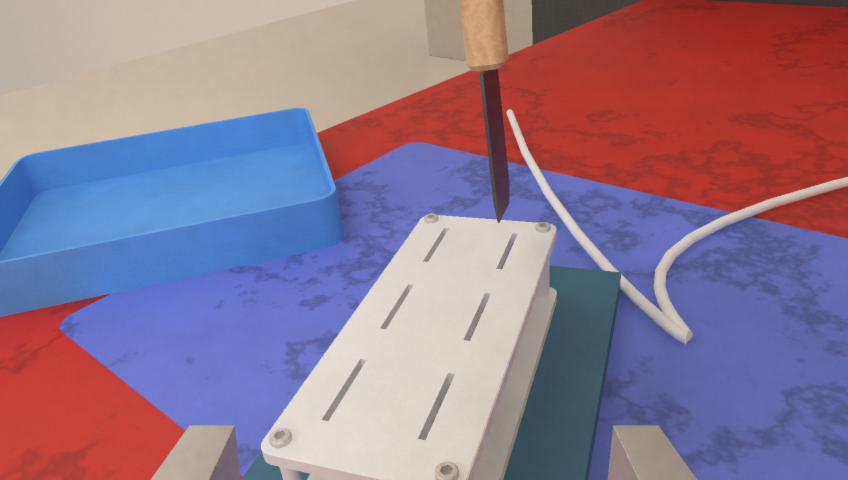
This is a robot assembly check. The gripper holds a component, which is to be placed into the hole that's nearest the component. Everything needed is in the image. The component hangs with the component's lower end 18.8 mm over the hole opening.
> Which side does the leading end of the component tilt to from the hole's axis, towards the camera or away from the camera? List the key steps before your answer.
Leading end at (503, 212)
50 mm back along its center line: (490, 81)
If it were straight, that would be at (498, 85)
The difference has a component of 6.1 px away from the camera
At about 0.84 px/mm, that's 6.1 / 0.84 = 7.3 mm
Its top leans asin(7.3 / 50) = 8° that way, so its leading end points towards the camera
So: Towards
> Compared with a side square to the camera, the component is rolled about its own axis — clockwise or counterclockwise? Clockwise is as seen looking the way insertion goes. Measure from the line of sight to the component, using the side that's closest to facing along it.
Clockwise
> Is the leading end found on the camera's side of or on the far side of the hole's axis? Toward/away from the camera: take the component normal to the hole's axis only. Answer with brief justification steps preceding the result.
Leading end at (503, 212), hole at (507, 250)
Gap along the axis ≈ 18.8 mm
Pushed straight in, it lands at (505, 254)
Its miss has a component of 3.4 px towards the camera
Scale that way ≈ 1.29 px/mm
Offset = 3.4 / 1.29 = 2.6 mm
So: Camera's side
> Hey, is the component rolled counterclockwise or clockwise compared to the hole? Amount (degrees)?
Counterclockwise, 4°
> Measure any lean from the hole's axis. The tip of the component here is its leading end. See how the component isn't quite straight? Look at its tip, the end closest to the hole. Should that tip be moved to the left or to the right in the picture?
Left
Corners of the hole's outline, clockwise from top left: (512, 233), (517, 233), (502, 269), (496, 268)
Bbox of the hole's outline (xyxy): [496, 233, 517, 269]
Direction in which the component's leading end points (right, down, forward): [0.14, 0.93, 0.35]
